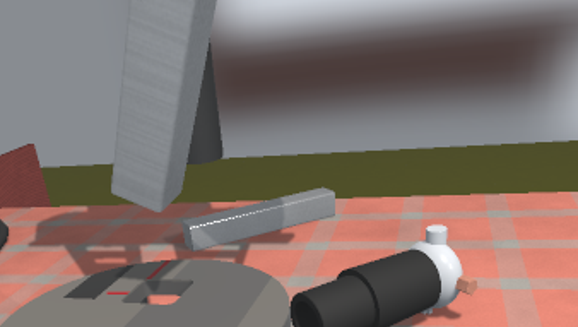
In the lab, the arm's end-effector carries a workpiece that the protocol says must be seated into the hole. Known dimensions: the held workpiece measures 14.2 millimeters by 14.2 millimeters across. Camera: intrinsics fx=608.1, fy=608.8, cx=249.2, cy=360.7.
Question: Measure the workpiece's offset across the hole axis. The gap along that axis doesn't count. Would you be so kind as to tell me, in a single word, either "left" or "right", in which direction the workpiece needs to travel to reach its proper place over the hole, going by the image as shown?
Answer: left
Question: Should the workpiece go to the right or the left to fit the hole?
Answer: It should go to the left.
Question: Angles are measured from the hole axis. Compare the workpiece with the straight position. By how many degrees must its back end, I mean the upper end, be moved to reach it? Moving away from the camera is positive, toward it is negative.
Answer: +18°
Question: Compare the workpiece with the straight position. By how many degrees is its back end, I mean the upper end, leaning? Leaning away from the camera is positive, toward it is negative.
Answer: -18°
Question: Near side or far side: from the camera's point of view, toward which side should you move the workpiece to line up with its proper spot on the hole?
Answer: Near side
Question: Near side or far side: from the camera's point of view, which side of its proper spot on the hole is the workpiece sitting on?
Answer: Far side
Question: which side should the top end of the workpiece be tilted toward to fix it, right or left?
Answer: left
